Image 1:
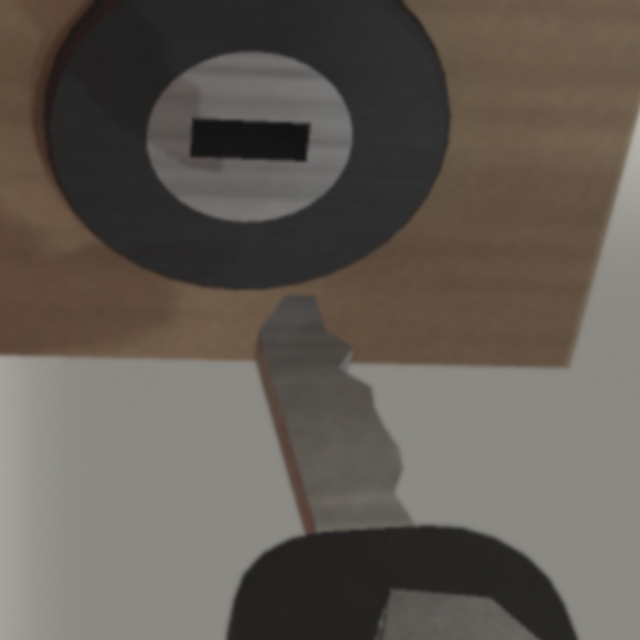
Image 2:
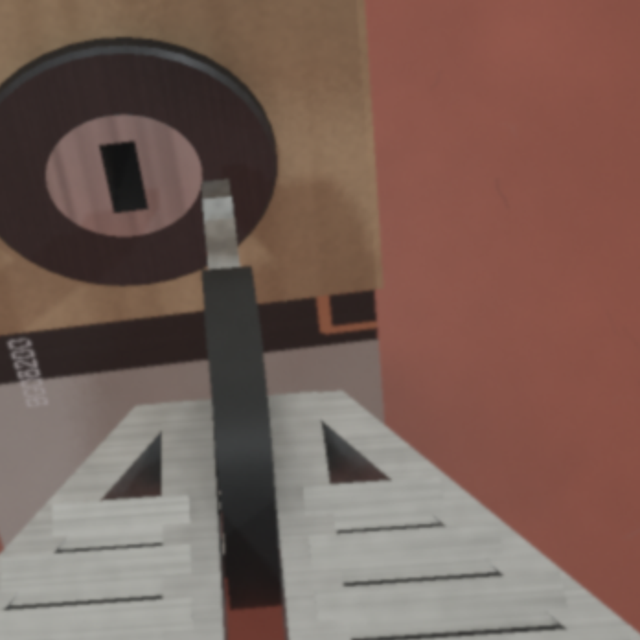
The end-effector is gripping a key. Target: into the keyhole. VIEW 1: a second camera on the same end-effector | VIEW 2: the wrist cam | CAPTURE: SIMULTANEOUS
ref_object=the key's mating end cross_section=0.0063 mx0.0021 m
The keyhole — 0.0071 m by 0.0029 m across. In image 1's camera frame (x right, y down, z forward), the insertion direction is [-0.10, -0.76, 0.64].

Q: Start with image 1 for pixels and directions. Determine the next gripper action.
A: Swing the key's rear end 8 degrees to the left and 3 degrees toward the viewer, pivoting on its tip. Turn it 4 degrees anticlockwise, as seen from its rear end. Move the key 1.8 mm to the left and 7.7 mm toward the viewer. Then push it straight in.

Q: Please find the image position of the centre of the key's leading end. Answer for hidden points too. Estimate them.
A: [296, 308]

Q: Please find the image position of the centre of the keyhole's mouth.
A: [250, 139]

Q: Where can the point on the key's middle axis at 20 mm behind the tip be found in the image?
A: [374, 557]

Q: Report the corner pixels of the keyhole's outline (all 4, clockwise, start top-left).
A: [191, 117], [311, 122], [306, 161], [189, 156]

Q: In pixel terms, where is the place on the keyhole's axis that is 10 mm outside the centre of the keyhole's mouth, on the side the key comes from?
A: [260, 247]

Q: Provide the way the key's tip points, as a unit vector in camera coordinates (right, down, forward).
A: [-0.24, -0.77, 0.59]

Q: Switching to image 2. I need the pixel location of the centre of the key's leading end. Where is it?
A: [215, 191]

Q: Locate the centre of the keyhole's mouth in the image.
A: [124, 177]

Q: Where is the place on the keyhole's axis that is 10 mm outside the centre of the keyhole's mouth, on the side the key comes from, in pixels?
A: [125, 262]

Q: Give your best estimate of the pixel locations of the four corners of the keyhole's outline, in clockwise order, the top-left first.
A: [98, 144], [134, 139], [148, 209], [113, 213]

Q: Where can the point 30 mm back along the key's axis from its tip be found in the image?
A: [242, 455]

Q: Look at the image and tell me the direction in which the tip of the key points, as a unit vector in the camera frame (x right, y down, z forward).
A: [-0.05, -0.60, 0.80]

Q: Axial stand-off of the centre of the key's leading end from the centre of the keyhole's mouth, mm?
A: 6.7 mm

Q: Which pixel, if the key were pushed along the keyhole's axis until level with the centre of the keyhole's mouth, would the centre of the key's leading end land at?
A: [211, 135]

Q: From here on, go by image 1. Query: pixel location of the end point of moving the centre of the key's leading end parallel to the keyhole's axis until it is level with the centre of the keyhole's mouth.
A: [289, 237]
